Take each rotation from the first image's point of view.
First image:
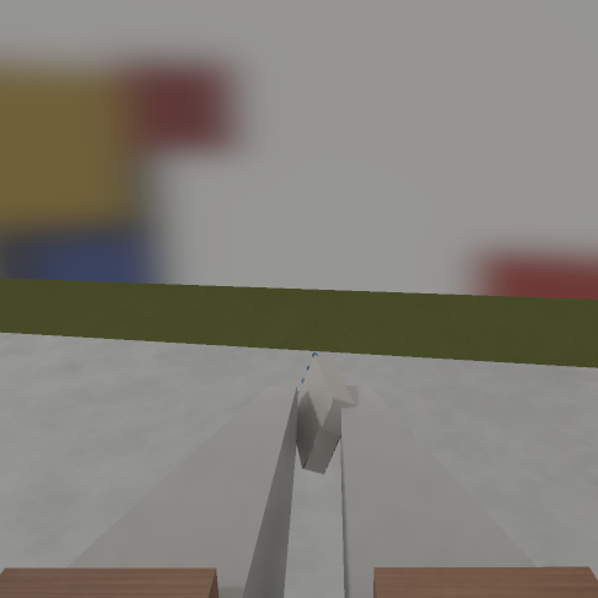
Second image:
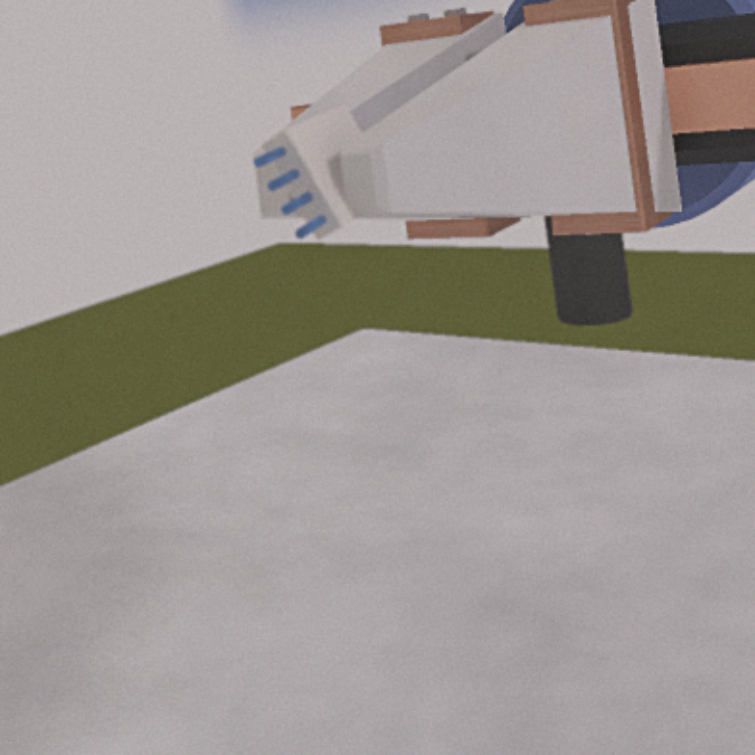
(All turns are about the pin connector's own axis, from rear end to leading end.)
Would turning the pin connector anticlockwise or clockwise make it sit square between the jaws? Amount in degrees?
Anticlockwise, 23.2 degrees
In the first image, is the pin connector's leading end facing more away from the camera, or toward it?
Away
